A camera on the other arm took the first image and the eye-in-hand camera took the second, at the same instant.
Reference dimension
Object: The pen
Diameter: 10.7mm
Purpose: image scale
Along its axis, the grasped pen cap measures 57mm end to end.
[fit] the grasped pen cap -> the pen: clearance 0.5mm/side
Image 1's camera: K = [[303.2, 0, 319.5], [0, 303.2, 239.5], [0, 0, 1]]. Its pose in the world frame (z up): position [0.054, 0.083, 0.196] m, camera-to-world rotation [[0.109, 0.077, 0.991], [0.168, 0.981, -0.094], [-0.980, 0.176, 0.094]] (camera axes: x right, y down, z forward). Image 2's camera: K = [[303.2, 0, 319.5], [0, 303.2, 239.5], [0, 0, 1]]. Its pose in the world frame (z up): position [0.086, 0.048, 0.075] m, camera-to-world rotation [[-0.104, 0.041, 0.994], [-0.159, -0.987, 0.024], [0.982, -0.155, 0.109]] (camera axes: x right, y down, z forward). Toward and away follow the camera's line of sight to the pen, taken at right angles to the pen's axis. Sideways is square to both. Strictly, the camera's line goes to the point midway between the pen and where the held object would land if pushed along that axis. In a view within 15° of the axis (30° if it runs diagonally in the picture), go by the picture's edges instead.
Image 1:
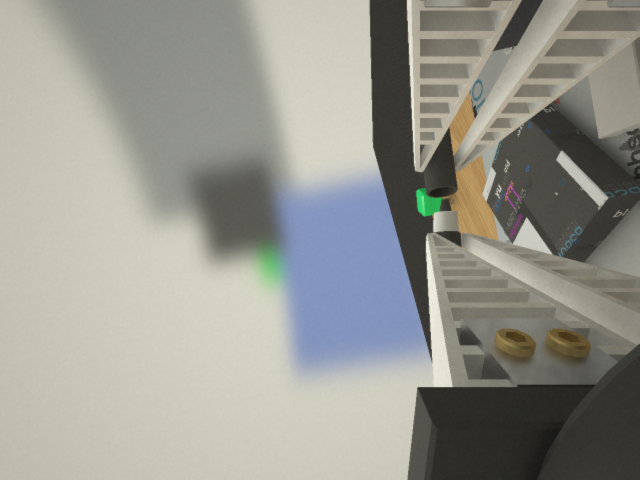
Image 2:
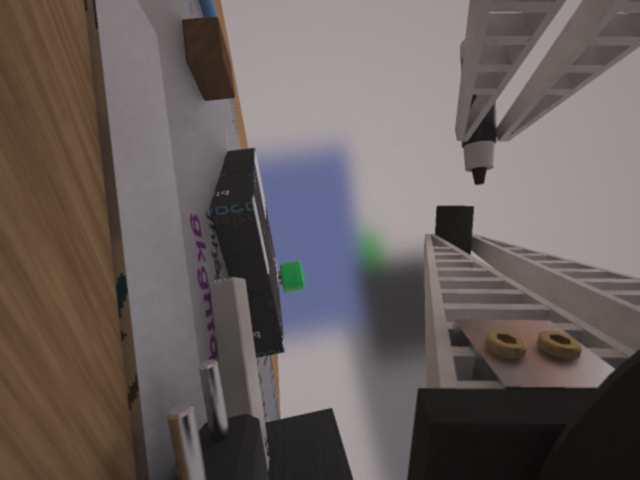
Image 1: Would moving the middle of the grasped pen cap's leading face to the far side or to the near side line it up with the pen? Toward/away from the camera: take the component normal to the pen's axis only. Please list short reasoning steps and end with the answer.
Image 1: leading end at [441, 192], pen at [445, 199]
Image 2: leading end at [454, 205], pen at [479, 183]
Let g be the gap along the axis, d the offset away from image 1's camera, and s the offset to the right in image 1
s ≈ -1.3 mm
In image 1 it looks 3.9 mm out along the axis: 0.98 g - 0.19 d = 3.9
In image 2 it looks -9.2 mm across the axis (right is positive): -0.77 d - 0.64 s = -9.2
Solving: g = 6.5 mm, d = 13.0 mm
Answer: near side

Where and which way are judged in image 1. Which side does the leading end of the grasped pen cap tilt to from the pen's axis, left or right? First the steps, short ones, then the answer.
Leading end at [441, 192]
20 mm back along its center line: [437, 155]
If it were straight, that would be at [440, 152]
The difference has a component of 3.3 px left
At about 2.15 px/mm, that's 3.3 / 2.15 = 1.5 mm
Its tail end leans asin(1.5 / 20) = 4° that way, so its leading end points right
Answer: right

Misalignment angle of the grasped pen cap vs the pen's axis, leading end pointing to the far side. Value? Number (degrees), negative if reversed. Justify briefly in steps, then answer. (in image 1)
Leading end at [441, 192]
20 mm back along its center line: [437, 155]
If it were straight, that would be at [440, 152]
The difference has a component of 2.2 px to the far side
At about 0.66 px/mm, that's 2.2 / 0.66 = 3.3 mm
Its tail end leans asin(3.3 / 20) = 9° that way, so its leading end points to the near side
Answer: -9
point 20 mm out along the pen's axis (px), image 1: [443, 156]
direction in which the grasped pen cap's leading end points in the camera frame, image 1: [0.01, 0.97, -0.26]
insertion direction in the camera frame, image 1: [0.00, 1.00, -0.08]
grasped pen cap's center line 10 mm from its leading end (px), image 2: [453, 229]
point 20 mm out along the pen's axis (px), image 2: [480, 236]
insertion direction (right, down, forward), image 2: [0.01, -1.00, 0.04]
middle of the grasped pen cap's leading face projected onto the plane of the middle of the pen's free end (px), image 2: [454, 190]
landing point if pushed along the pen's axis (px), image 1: [442, 205]

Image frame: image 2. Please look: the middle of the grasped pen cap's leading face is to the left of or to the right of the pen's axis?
left

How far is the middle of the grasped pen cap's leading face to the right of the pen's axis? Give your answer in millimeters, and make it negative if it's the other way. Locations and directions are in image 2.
-8.9

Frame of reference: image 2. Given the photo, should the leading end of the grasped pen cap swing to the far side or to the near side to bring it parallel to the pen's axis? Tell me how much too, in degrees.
far side, 10°

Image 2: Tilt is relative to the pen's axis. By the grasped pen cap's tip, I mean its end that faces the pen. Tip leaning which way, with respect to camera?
Toward the camera.
